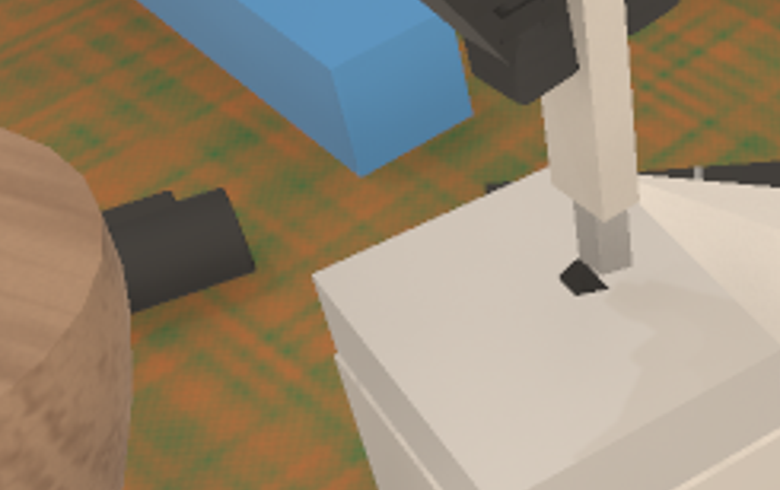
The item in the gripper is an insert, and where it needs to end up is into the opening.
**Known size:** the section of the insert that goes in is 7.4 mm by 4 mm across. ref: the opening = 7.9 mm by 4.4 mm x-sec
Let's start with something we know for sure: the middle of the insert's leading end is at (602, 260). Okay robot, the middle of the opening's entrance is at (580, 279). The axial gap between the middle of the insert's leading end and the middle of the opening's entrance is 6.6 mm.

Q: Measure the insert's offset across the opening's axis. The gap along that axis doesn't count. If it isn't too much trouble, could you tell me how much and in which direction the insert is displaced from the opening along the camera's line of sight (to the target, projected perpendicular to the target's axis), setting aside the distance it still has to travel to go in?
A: 4 mm toward the camera
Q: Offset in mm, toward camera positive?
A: 4 mm
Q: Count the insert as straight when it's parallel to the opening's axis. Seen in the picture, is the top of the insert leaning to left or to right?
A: right
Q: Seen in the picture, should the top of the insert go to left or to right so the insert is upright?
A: left
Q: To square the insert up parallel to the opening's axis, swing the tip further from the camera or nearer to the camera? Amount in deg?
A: Further, 1 deg
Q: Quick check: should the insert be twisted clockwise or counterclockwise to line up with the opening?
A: clockwise
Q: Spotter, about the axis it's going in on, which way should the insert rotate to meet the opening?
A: Clockwise
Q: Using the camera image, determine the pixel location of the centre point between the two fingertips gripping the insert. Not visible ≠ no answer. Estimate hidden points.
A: (578, 38)
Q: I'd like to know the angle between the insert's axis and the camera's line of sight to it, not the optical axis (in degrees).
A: 48 deg
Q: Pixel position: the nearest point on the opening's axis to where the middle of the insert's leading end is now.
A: (574, 244)
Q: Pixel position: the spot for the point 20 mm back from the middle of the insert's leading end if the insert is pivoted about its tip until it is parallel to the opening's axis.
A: (584, 146)
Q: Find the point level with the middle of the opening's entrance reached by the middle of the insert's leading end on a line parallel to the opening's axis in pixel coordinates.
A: (607, 295)
